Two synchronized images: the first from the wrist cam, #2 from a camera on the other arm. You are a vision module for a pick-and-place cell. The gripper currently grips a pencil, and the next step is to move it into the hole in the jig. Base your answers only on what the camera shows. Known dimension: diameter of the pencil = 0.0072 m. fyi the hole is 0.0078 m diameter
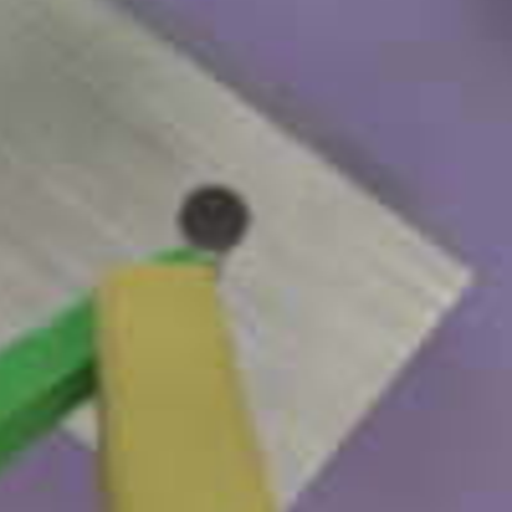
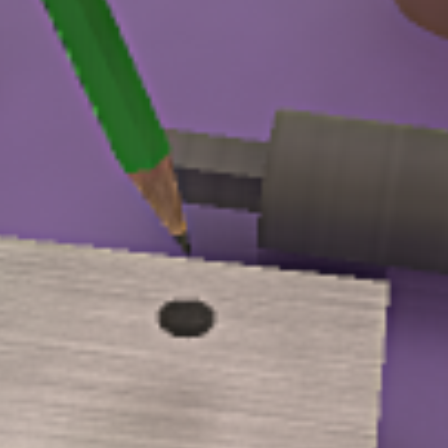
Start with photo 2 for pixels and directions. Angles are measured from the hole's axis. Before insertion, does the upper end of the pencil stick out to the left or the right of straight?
left

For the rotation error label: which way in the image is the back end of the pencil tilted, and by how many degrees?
Left, 21°

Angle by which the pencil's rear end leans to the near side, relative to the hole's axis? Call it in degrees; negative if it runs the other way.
1

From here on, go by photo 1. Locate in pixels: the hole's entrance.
(214, 219)

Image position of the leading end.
(222, 254)

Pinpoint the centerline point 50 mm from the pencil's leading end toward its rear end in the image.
(71, 357)

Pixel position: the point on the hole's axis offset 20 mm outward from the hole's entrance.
(230, 284)

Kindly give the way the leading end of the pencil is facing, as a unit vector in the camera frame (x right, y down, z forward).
[0.32, 0.06, 0.95]

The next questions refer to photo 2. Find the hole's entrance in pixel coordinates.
(186, 317)

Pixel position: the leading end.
(188, 253)

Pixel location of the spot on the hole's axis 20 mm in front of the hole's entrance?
(191, 197)

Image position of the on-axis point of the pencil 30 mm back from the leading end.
(102, 63)

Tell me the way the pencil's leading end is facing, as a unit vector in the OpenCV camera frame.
[0.31, 0.65, 0.69]

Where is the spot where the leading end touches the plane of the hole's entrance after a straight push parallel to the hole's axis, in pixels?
(186, 318)

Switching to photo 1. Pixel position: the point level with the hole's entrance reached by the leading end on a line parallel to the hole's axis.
(213, 219)
